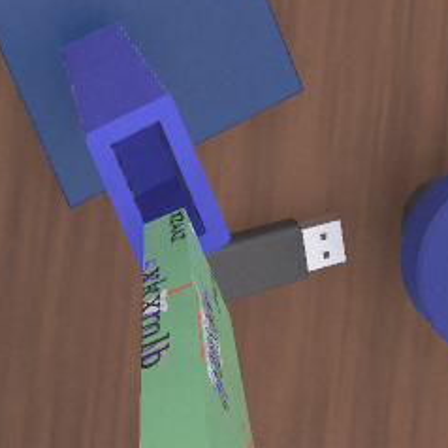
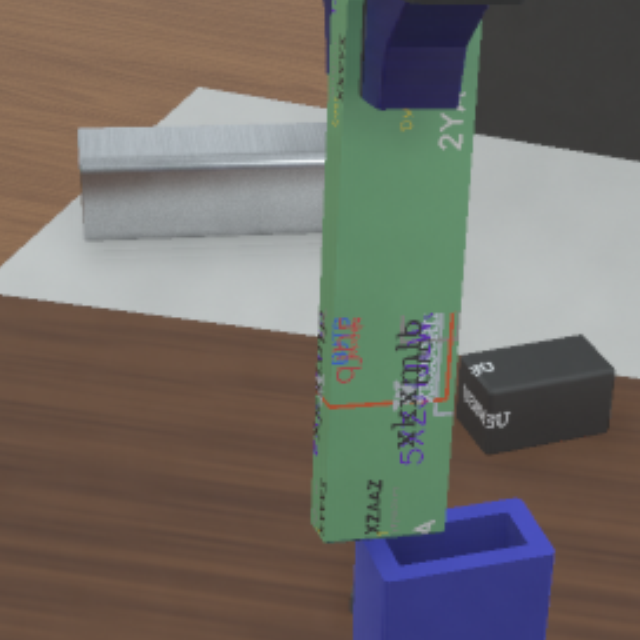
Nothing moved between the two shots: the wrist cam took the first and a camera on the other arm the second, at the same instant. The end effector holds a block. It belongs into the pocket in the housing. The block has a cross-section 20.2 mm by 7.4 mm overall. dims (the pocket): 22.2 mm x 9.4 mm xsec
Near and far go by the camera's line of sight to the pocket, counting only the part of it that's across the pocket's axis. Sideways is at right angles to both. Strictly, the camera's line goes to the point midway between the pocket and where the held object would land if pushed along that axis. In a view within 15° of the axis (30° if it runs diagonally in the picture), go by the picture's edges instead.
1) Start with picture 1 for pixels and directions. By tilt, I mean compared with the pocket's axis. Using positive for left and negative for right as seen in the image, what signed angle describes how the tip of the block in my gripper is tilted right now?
-10.0°

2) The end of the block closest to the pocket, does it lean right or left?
It leans right.

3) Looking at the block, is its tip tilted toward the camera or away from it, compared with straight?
away

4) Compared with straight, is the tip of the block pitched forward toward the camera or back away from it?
The tip is pitched back away from the camera.

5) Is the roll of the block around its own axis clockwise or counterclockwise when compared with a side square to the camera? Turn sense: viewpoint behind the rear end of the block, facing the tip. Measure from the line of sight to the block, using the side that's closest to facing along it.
counterclockwise

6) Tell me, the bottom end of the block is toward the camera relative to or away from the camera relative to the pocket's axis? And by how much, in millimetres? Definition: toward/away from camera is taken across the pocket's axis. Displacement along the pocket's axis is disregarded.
away, 13 mm

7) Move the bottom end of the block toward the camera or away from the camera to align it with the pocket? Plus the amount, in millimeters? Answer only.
toward, 13 mm
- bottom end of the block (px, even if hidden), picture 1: [187, 268]
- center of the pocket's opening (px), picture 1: [159, 189]
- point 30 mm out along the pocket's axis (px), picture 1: [205, 287]
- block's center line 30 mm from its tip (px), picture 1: [198, 397]
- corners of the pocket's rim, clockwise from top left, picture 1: [110, 144], [159, 120], [207, 232], [159, 258]
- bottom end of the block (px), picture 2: [377, 530]
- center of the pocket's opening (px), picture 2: [454, 538]
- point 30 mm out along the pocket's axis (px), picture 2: [465, 380]
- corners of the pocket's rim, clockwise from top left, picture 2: [381, 532], [507, 512], [528, 544], [399, 566]
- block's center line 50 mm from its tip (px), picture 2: [394, 226]
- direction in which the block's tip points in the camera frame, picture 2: [-0.06, 0.91, 0.40]
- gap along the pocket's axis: 3 mm
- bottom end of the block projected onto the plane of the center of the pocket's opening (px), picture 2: [376, 547]
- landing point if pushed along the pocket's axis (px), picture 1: [182, 257]

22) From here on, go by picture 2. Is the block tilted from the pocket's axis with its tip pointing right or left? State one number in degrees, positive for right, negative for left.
-0.6
